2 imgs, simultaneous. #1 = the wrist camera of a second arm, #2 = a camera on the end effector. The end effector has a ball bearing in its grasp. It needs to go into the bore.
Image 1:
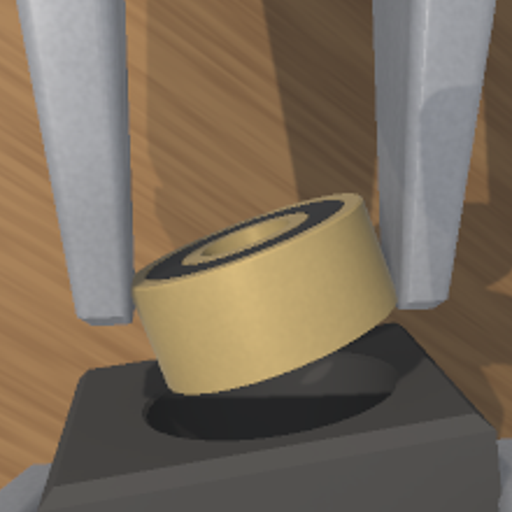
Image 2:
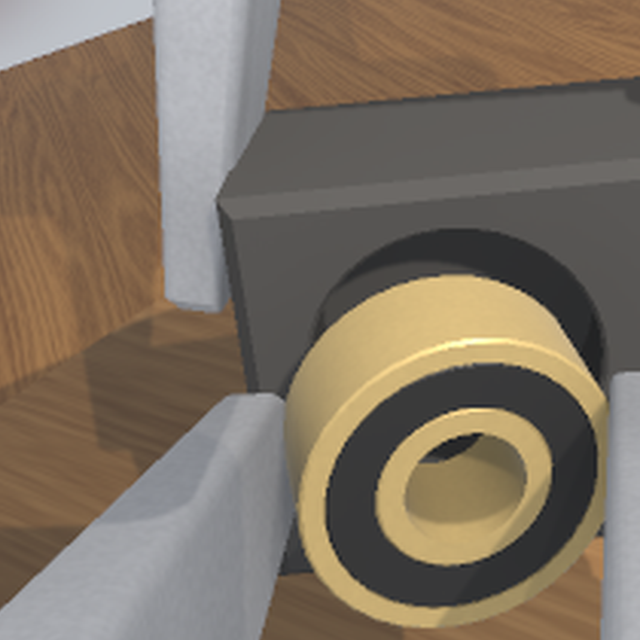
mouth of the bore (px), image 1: (272, 390)
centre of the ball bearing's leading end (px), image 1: (283, 336)
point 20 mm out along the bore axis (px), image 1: (251, 225)
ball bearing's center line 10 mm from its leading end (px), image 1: (253, 259)
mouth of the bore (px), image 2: (458, 366)
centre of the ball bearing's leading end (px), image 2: (436, 413)
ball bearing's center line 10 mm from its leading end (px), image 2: (459, 471)
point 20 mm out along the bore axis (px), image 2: (455, 485)
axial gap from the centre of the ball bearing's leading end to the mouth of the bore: 6.1 mm
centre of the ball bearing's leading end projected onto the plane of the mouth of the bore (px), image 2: (438, 380)
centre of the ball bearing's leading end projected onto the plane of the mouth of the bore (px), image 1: (289, 384)
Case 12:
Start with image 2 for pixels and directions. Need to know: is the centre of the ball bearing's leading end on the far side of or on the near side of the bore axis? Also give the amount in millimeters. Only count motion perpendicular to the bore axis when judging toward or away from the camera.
1.6 mm to the far side
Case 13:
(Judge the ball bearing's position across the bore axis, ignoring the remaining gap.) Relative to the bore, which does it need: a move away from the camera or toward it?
toward
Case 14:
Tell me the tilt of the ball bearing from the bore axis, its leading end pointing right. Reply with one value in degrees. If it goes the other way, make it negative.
-14
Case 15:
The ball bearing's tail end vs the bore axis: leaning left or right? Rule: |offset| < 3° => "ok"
right
